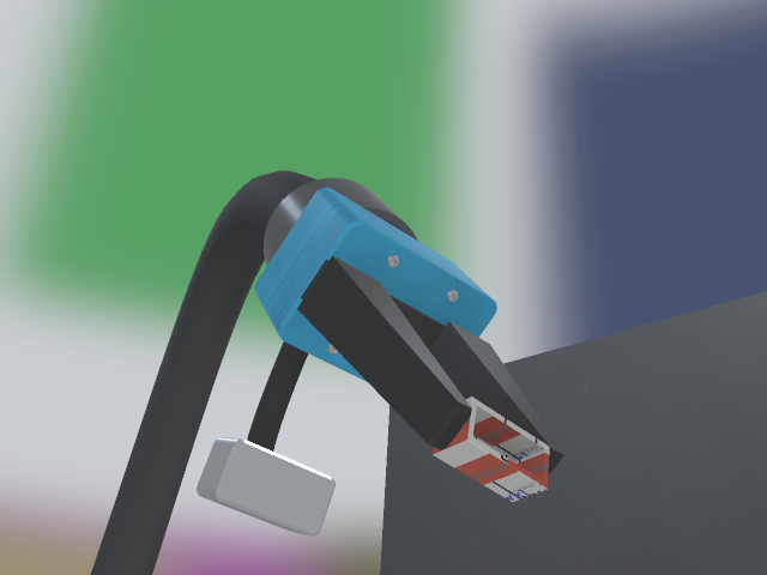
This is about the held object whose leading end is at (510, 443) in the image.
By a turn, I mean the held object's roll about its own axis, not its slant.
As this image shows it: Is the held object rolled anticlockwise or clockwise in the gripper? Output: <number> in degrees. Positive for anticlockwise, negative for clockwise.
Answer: -7
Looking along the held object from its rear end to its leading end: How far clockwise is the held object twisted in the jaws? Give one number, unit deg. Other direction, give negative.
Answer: -7
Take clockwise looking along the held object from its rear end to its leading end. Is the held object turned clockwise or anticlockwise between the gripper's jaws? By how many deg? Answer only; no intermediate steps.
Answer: anticlockwise, 7°
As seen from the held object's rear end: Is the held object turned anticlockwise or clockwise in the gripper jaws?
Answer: anticlockwise
